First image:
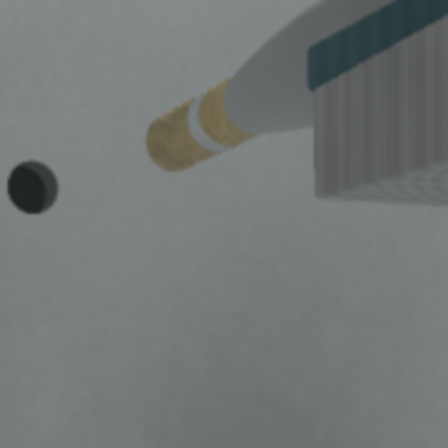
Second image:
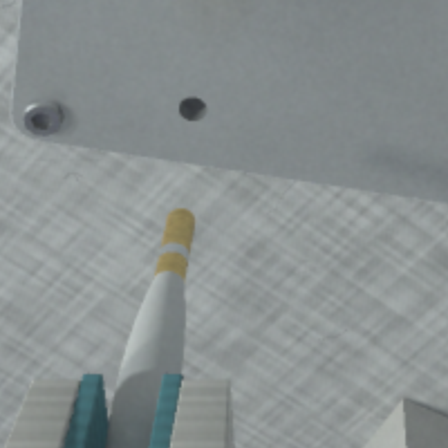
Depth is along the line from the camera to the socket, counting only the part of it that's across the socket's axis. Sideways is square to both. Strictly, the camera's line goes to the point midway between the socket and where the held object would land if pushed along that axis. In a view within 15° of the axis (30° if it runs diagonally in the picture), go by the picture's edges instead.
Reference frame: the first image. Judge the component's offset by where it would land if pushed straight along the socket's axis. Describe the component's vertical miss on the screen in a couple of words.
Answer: Too far down
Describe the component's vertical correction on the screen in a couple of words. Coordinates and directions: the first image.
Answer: Move it up
